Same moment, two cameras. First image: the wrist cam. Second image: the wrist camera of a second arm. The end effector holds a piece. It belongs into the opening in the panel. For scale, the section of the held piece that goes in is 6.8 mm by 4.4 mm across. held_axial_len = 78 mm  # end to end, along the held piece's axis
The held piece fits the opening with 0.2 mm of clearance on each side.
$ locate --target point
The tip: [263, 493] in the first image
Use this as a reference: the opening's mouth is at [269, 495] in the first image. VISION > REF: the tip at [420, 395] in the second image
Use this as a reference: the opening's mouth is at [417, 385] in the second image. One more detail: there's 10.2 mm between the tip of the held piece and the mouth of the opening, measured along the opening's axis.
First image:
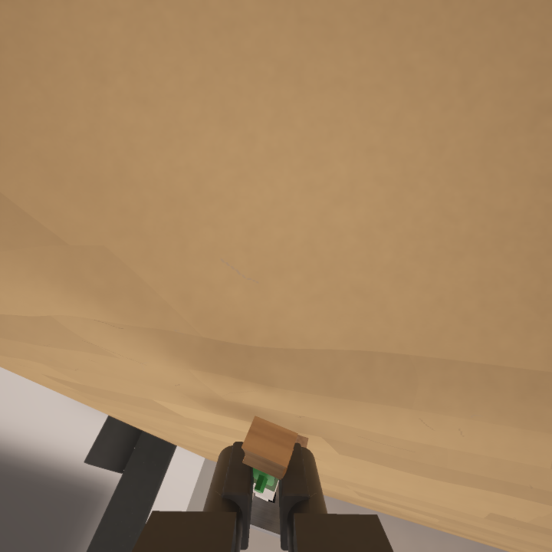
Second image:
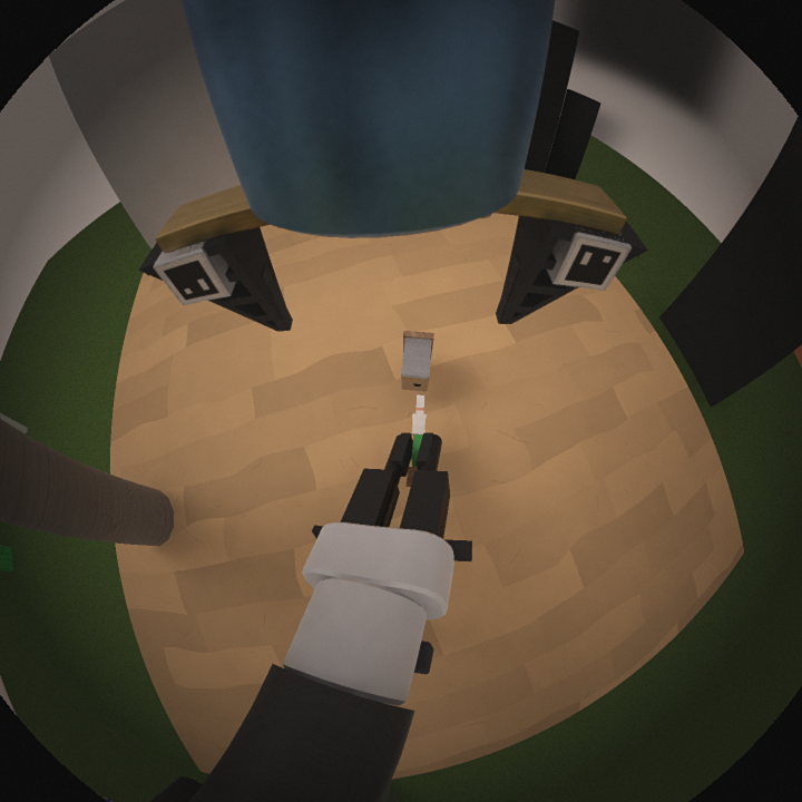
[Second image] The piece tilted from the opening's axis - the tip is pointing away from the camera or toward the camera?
Toward

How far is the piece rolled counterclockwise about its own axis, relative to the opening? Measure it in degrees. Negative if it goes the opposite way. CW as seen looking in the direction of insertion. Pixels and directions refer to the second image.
-5

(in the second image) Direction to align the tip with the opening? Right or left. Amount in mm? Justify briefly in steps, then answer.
Tip at [420, 395], opening at [417, 385]
Gap along the axis ≈ 10.2 mm
Pushed straight in, it lands at [421, 385]
Its miss has a component of 3.9 px right
Scale that way ≈ 1.13 px/mm
Offset = 3.9 / 1.13 = 3.5 mm
Answer: Left, 3.5 mm

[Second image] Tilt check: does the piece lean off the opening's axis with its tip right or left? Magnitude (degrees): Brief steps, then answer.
Tip at [420, 395]
50 mm back along its center line: [417, 453]
If it were straight, that would be at [415, 451]
The difference has a component of 1.6 px right
At about 1.21 px/mm, that's 1.6 / 1.21 = 1.3 mm
Its back end leans asin(1.3 / 50) = 1° that way, so its tip points left
Answer: Left, 1 degree

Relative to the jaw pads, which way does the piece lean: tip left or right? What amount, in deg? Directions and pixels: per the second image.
Right, 2 degrees
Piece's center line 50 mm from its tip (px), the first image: [267, 464]
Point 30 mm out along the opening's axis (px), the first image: [271, 494]
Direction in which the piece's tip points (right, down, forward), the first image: [-0.06, 0.68, 0.73]
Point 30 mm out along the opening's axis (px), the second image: [414, 416]
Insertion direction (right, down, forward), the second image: [0.10, -0.92, 0.39]
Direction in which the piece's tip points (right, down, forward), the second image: [0.07, -0.97, 0.23]
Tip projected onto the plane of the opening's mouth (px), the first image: [263, 494]
